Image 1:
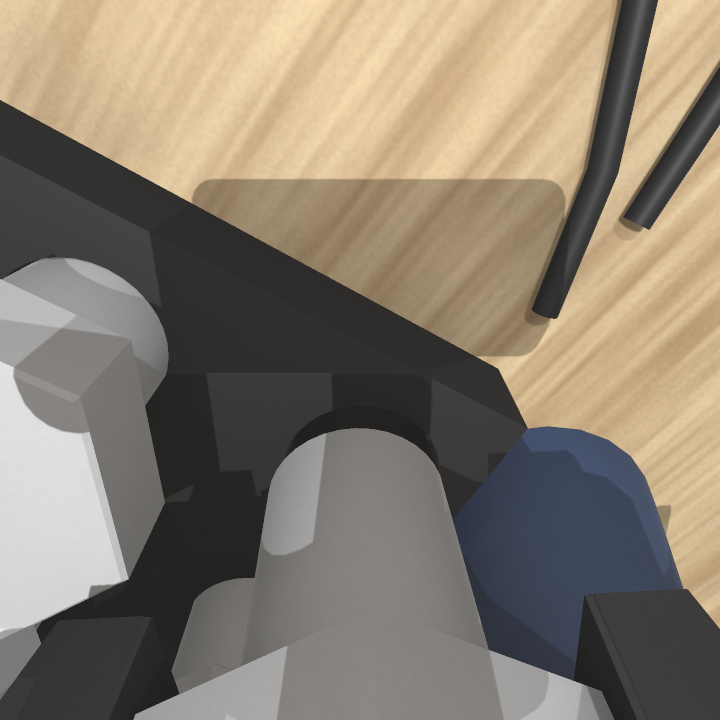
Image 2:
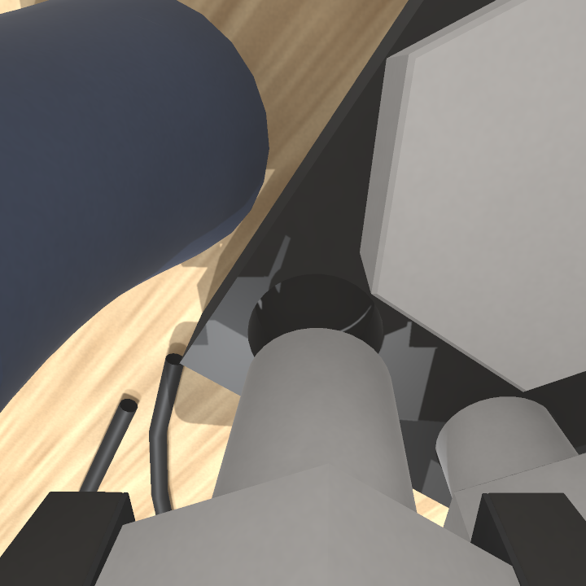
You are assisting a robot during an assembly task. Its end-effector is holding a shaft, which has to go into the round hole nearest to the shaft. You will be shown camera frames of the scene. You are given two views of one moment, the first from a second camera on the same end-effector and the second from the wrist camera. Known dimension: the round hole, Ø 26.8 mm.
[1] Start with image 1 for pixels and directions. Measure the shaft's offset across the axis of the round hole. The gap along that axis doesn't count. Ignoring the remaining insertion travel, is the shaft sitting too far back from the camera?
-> No.
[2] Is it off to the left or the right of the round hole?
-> left
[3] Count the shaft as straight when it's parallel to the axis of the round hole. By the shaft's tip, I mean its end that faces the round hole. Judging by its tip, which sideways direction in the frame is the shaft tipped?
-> Left
